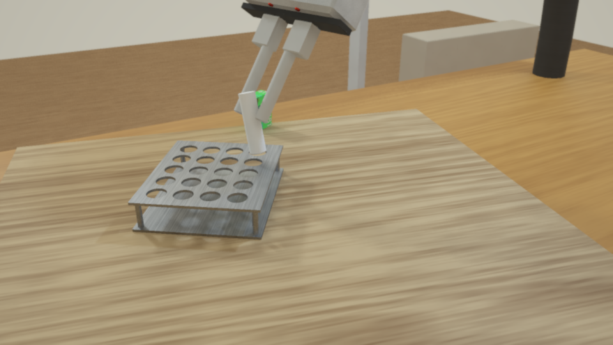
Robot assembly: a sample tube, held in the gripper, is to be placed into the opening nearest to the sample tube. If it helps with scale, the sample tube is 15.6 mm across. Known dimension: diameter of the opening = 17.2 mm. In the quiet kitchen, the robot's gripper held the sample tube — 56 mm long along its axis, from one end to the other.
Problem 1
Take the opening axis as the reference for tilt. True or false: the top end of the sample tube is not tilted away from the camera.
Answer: False

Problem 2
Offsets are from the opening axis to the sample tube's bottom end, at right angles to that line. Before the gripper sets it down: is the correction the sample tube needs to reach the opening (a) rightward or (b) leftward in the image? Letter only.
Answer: b

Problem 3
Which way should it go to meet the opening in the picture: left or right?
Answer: Left

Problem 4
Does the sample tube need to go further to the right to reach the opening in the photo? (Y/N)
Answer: N

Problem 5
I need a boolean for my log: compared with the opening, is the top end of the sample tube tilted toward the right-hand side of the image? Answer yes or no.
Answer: no

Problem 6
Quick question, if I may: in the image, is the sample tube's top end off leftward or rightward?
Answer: It is off 9° leftward.
